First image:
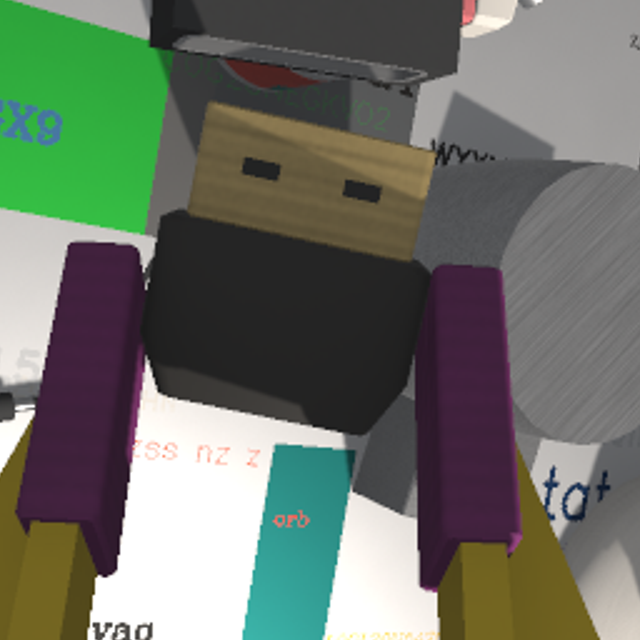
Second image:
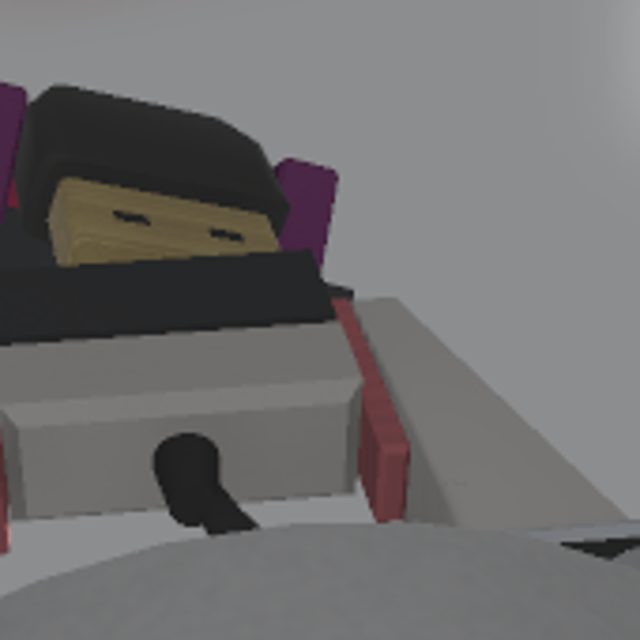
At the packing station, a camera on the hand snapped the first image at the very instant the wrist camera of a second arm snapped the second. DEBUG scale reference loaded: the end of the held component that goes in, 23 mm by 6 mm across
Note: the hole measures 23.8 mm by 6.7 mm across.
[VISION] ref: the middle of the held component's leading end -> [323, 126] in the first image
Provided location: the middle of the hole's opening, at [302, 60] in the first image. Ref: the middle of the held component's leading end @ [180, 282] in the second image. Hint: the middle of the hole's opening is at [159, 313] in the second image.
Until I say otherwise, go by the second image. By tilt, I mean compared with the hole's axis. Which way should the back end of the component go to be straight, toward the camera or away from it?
Away from the camera, by 8°.
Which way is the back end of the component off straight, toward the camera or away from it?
Toward the camera, by 8°.
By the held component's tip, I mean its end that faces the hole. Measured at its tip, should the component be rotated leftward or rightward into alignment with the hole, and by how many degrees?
Leftward, 4°
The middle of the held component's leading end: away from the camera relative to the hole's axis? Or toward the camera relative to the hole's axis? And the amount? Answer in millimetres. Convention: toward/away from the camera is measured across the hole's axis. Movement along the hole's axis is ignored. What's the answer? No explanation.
Away, 0.5 mm
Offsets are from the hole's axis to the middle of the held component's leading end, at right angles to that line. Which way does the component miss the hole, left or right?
right
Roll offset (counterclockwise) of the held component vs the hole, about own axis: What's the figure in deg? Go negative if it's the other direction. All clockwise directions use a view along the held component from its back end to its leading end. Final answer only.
19
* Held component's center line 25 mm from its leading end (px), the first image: [272, 365]
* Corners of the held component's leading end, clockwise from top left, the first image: [207, 99], [438, 151], [431, 151], [212, 102]
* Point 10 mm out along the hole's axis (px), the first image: [294, 162]
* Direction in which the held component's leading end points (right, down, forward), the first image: [0.21, -0.96, -0.17]
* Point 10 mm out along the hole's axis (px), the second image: [150, 264]
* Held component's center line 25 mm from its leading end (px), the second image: [137, 153]
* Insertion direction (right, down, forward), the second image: [0.11, 0.55, -0.83]
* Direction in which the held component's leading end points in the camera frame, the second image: [0.20, 0.64, -0.74]
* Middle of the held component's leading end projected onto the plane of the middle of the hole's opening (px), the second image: [187, 312]
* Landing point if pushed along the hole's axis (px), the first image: [328, 63]
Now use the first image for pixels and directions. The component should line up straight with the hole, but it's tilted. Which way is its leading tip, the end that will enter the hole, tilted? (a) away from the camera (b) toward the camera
b
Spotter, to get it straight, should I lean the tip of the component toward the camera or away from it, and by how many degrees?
Away from the camera, 6°
